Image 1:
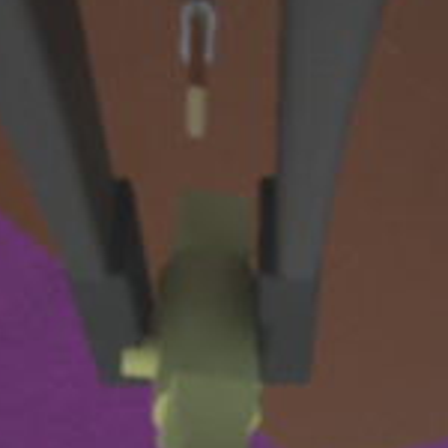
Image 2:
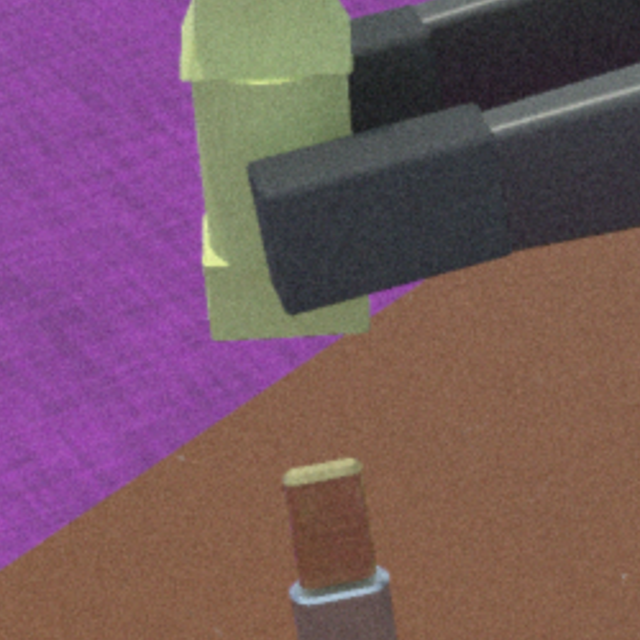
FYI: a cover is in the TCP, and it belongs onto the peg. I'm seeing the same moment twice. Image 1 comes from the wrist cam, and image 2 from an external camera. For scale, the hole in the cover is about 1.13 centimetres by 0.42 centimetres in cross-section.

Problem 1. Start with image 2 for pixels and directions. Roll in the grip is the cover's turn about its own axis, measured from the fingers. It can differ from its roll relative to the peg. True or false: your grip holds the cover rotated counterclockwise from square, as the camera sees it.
False

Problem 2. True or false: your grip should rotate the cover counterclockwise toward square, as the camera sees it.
True

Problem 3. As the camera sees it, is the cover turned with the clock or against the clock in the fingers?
with

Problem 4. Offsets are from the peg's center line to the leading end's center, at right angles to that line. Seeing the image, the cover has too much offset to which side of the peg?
The left

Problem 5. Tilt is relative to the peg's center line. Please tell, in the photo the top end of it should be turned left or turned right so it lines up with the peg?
left

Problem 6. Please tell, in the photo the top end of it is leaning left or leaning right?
right

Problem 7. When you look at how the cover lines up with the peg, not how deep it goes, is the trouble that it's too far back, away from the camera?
No

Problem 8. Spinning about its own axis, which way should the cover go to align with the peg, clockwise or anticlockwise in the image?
It should go anticlockwise.
